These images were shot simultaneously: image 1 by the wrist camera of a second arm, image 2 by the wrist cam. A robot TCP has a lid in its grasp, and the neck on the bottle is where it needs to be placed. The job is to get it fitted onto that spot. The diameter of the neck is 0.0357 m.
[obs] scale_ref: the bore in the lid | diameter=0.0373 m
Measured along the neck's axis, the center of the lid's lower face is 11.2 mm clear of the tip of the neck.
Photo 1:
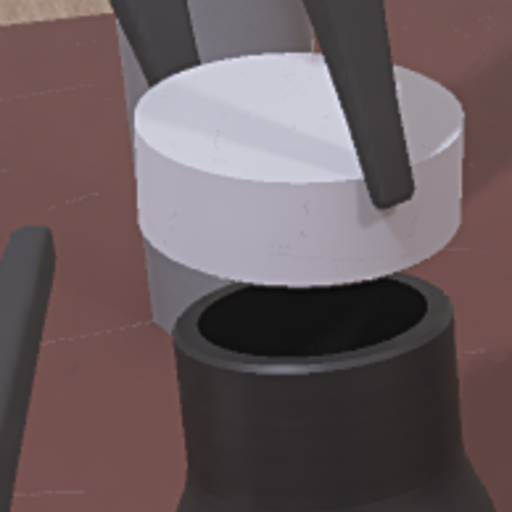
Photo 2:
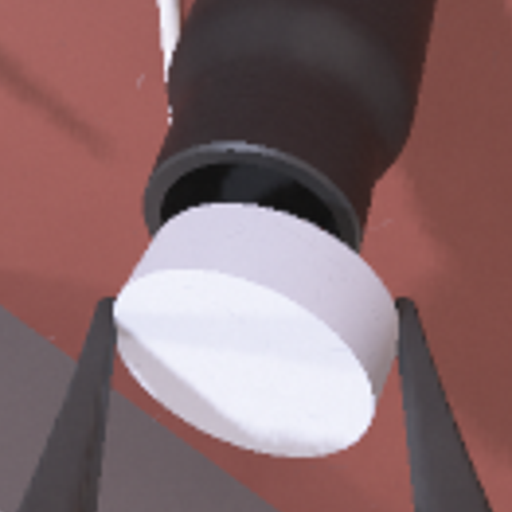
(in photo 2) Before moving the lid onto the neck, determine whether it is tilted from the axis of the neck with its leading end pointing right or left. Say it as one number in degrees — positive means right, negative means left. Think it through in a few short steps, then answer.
Leading end at (272, 302)
10 mm back along its center line: (248, 350)
If it were straight, that would be at (258, 353)
The difference has a component of 10.4 px left
At about 6.74 px/mm, that's 10.4 / 6.74 = 1.5 mm
Its tail end leans asin(1.5 / 10) = 9° that way, so its leading end points right
Answer: 9
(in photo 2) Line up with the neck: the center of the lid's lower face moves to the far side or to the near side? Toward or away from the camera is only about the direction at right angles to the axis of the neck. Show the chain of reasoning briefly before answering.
Photo 2: leading end at (272, 302), neck at (249, 231)
Photo 1: leading end at (300, 213), neck at (312, 313)
Let g be the gap along the axis, d the offset away from photo 2's camera, and s the offset to the right in photo 2
s ≈ 6.4 mm
In photo 2 it looks 9.4 mm out along the axis: 0.74 g + 0.67 d - 0.02 s = 9.4
In photo 1 it looks -0.4 mm across the axis (right is positive): 0.94 d - 0.34 s = -0.4
Solving: g = 11.2 mm, d = 1.9 mm
Answer: Near side
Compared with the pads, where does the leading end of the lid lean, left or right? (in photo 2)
Right
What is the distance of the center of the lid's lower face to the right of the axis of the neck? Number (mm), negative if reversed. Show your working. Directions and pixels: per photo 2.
Leading end at (272, 302), neck at (249, 231)
Gap along the axis ≈ 11.2 mm
Pushed straight on, it lands at (286, 250)
Its miss has a component of 40.5 px right
Scale that way ≈ 6.27 px/mm
Offset = 40.5 / 6.27 = 6.5 mm
Answer: 6.5
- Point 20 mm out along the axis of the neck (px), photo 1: (299, 162)
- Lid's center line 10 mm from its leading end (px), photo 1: (300, 141)
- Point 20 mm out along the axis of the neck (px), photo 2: (220, 327)
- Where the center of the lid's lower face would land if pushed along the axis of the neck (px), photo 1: (307, 295)
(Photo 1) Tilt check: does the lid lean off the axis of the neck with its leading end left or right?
Left
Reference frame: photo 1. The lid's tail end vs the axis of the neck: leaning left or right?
Right
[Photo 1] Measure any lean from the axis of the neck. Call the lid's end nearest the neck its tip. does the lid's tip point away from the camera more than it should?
yes
